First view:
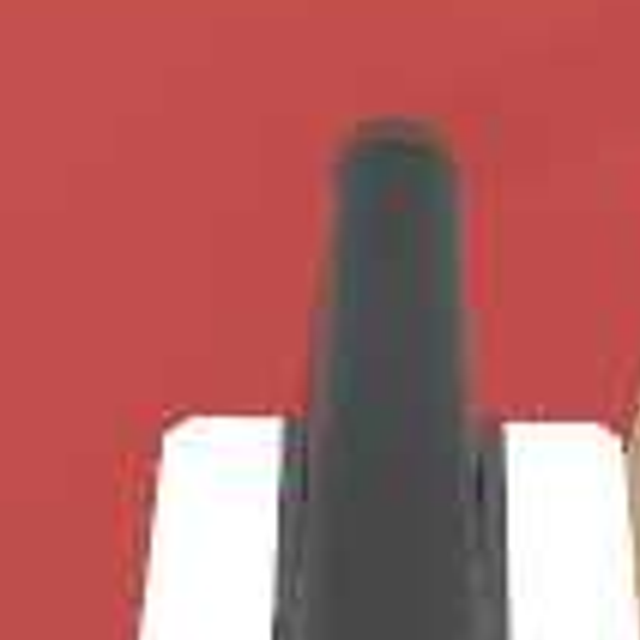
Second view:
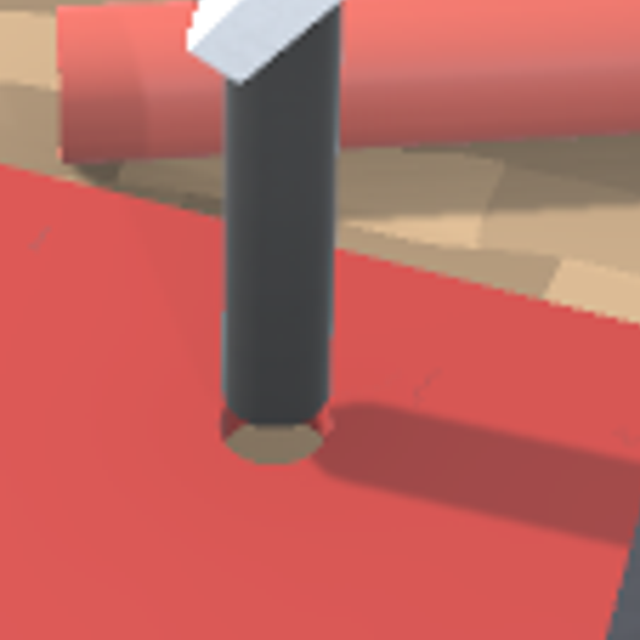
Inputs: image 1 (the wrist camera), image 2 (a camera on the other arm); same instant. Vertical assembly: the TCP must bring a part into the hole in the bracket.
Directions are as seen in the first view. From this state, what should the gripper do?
It's lined up and straight, so push it straight in.
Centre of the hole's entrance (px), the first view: (396, 176)
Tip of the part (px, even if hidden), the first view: (397, 195)
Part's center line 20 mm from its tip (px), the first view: (395, 327)
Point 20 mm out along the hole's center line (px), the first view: (394, 302)
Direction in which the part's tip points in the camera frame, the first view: [-0.01, -0.26, 0.97]
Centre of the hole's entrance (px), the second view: (275, 423)
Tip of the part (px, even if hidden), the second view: (276, 391)
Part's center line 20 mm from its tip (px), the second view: (280, 192)
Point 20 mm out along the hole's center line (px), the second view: (278, 226)
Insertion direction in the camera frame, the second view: [-0.09, 0.80, 0.59]
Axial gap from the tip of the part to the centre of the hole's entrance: 3.2 mm
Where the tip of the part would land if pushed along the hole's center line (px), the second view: (275, 422)
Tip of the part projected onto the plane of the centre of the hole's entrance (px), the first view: (397, 177)

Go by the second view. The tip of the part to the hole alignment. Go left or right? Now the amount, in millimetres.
0.1 mm left
